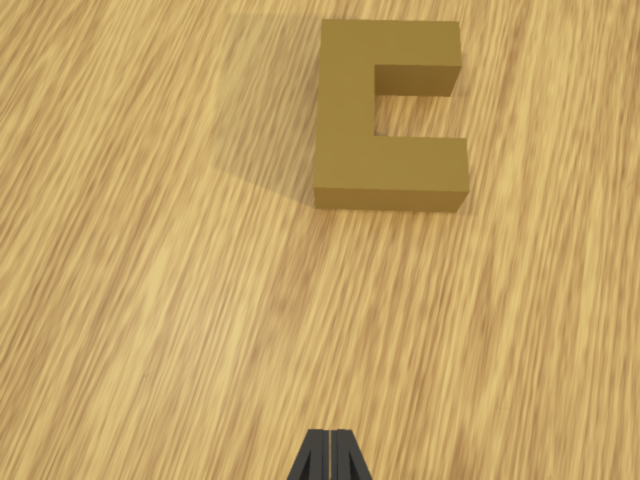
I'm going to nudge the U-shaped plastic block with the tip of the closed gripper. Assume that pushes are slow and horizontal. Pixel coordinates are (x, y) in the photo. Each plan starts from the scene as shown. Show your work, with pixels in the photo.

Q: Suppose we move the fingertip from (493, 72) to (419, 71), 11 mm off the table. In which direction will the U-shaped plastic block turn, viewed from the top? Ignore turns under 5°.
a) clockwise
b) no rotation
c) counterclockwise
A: Center of mass: (378, 114)
Looking along the push, its line passes 24 mm right of the center of mass.
Pushing on the right turns it counterclockwise.
Answer: c

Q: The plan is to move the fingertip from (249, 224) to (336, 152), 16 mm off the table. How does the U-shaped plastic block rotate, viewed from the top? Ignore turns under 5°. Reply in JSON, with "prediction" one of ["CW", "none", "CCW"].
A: Center of mass: (378, 114)
Looking along the push, its line passes 3 mm right of the center of mass.
The fingertip meets that side 44° from head-on, so it slides along it, and the force ends up right of the center of mass.
That turns it counterclockwise.
Answer: {"prediction": "CCW"}

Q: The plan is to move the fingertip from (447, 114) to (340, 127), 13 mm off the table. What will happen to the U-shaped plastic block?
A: Center of mass: (378, 114)
Looking along the push, its line passes 5 mm left of the center of mass.
Pushing on the left turns it clockwise.
Answer: It slides, and turns clockwise by about 15° (seen from above).
